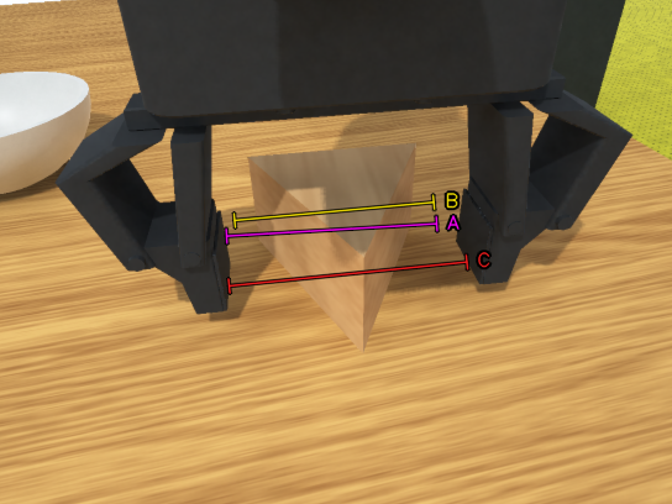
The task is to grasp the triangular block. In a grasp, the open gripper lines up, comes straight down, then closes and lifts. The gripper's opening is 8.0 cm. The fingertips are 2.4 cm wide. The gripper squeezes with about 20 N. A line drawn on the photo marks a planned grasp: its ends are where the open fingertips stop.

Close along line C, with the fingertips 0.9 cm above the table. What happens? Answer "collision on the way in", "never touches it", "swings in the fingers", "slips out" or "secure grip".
secure grip
